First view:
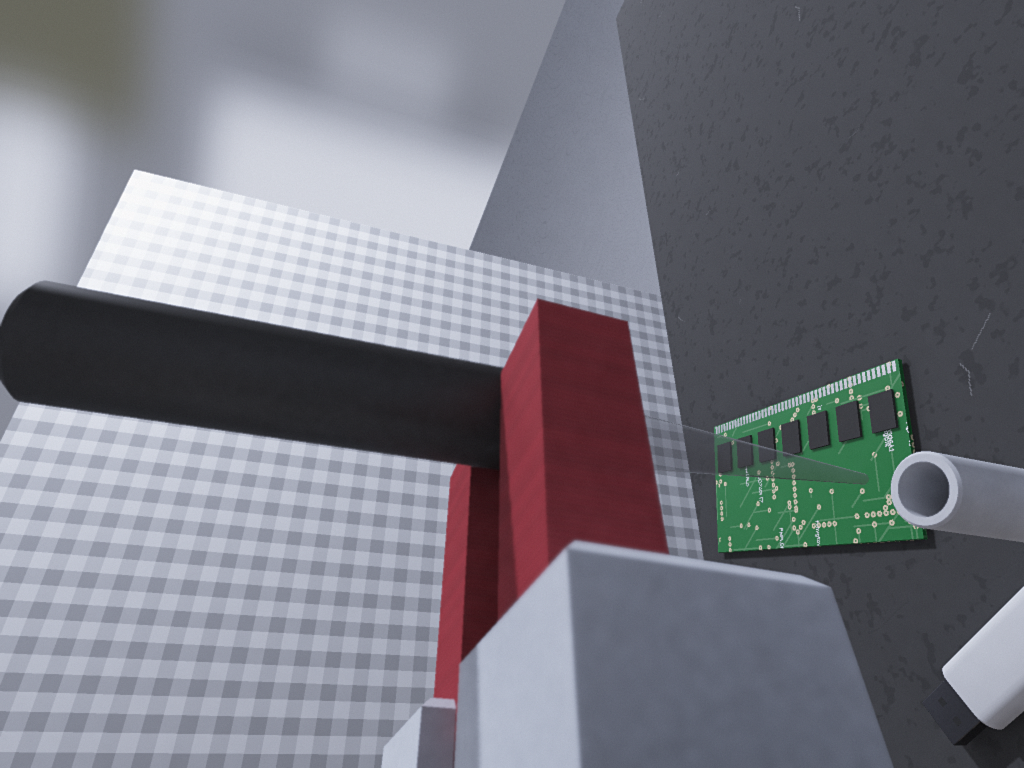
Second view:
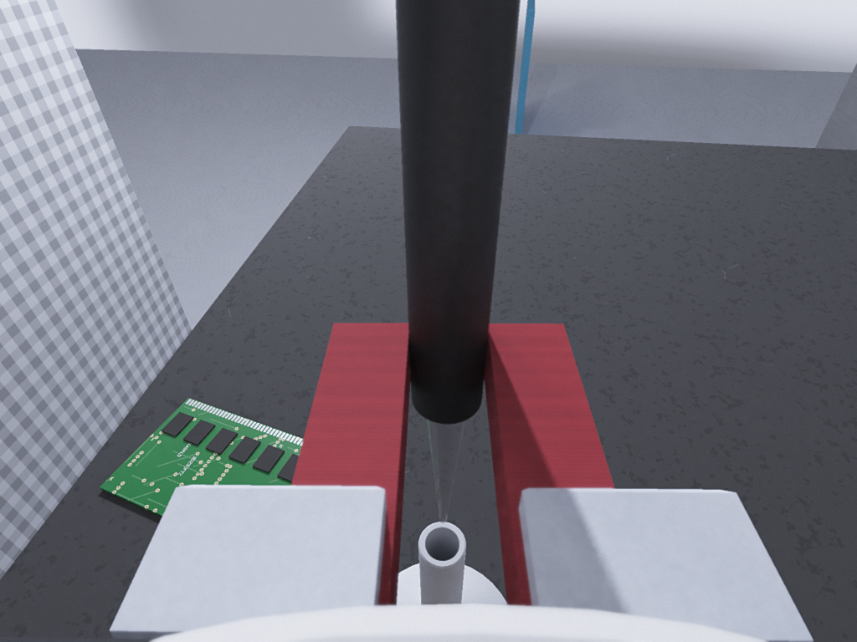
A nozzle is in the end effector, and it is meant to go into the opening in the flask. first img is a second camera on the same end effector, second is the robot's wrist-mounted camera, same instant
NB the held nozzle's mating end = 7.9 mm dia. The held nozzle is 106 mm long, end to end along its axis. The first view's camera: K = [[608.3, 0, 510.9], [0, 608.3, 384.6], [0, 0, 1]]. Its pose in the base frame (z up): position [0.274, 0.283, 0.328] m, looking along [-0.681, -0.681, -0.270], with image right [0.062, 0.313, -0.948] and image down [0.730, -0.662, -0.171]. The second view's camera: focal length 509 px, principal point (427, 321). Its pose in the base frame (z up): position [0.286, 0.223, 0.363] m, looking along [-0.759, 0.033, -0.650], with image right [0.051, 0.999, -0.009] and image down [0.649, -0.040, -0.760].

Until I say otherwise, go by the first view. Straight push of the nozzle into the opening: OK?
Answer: Yes. It's lined up and straight, so push it straight in.
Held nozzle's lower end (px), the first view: (864, 479)
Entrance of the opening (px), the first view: (922, 489)
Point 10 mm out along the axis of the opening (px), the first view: (871, 480)
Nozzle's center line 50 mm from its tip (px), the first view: (549, 426)
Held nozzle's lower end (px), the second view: (443, 520)
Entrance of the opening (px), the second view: (442, 543)
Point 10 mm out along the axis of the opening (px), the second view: (442, 523)
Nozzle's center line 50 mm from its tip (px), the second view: (447, 368)
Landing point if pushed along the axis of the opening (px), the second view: (442, 543)
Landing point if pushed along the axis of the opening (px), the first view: (923, 488)
